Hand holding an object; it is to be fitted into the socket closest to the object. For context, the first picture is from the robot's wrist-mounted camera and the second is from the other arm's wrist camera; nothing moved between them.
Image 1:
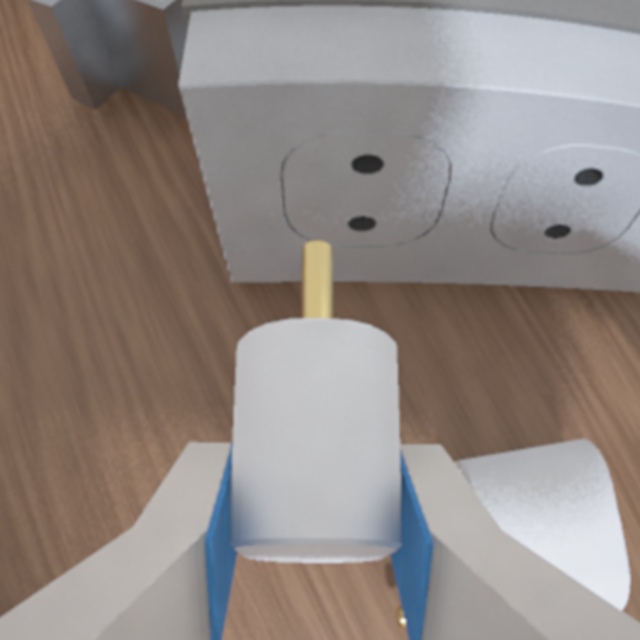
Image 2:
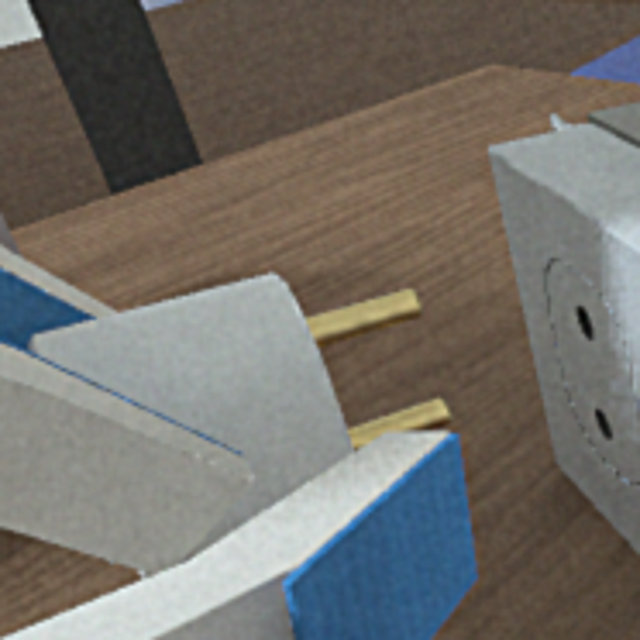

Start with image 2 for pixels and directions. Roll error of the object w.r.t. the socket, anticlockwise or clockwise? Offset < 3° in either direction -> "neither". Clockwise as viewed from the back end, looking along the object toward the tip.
neither
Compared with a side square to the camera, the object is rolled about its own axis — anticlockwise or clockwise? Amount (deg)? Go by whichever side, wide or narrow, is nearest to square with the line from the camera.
30.0° clockwise
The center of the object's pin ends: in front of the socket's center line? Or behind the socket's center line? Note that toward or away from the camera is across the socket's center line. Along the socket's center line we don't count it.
behind
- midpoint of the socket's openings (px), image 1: (364,196)
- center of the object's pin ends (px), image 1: (315,276)
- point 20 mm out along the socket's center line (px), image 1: (368,292)
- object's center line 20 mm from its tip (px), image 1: (315,396)
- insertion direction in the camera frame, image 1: [0.02, -0.96, 0.28]
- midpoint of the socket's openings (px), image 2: (594,375)
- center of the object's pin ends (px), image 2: (433,357)
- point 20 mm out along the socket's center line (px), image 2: (471,420)
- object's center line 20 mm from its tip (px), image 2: (289,404)
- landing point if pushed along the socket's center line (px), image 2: (563,315)
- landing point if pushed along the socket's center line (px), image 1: (315,172)
